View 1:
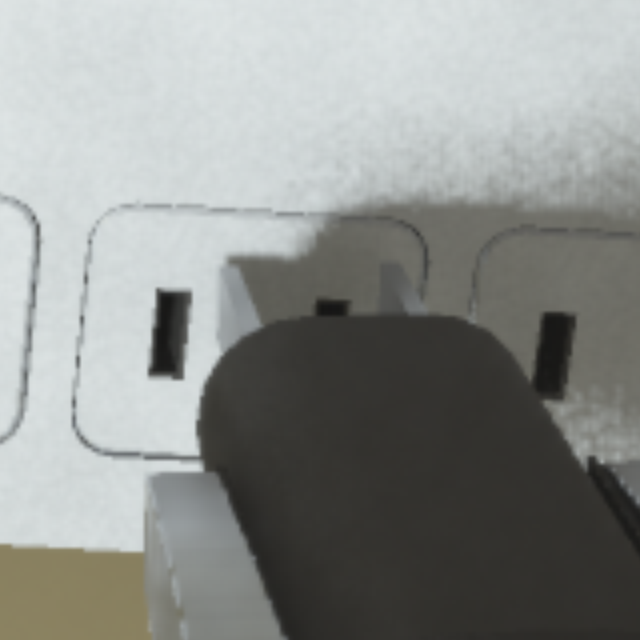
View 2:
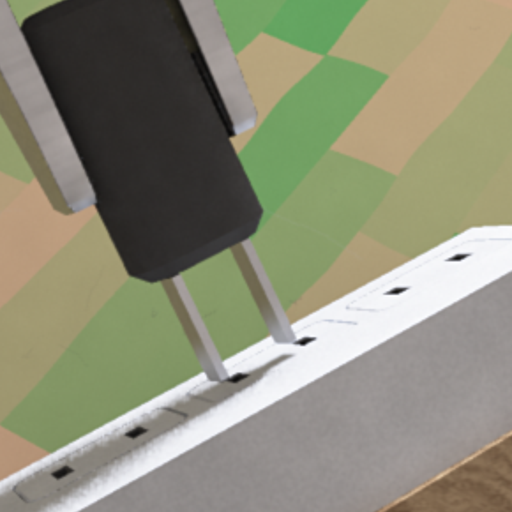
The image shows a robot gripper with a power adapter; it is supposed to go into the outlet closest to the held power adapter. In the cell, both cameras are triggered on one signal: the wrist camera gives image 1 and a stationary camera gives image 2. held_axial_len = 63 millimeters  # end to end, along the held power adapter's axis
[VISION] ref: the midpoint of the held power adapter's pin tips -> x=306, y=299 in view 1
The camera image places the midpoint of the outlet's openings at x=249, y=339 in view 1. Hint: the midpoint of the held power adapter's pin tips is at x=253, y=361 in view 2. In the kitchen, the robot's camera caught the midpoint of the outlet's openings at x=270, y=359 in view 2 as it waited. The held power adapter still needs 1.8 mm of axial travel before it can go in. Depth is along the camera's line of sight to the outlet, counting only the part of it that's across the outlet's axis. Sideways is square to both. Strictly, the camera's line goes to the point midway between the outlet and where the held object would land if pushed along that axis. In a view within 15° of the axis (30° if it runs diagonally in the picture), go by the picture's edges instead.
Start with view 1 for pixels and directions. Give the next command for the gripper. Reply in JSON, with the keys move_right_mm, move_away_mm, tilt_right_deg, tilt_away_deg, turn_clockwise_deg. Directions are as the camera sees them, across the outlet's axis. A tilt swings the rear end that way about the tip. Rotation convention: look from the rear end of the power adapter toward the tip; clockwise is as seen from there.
{"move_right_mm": -5.4, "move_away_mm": 2.2, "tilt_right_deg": 0, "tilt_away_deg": 0, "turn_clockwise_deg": 5}
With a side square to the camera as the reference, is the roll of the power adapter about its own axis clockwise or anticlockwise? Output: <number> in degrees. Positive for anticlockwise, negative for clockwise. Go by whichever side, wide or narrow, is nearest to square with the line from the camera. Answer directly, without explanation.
-24
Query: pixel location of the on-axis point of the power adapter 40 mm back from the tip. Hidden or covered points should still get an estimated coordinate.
x=427, y=563
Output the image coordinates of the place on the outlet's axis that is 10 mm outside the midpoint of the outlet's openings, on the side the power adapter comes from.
x=271, y=395
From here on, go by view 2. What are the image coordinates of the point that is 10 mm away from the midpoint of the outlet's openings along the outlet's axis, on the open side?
x=244, y=304
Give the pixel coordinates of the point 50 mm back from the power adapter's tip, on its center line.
x=116, y=75
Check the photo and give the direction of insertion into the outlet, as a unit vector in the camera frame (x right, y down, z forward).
[0.41, 0.90, 0.12]
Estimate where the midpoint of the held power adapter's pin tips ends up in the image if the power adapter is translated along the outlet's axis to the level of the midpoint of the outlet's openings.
x=258, y=371
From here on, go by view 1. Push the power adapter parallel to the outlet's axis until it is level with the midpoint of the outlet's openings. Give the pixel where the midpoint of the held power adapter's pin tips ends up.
x=302, y=289
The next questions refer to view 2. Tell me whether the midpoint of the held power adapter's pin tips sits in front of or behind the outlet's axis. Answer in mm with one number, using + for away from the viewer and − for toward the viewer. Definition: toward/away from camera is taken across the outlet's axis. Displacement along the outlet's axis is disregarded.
-5
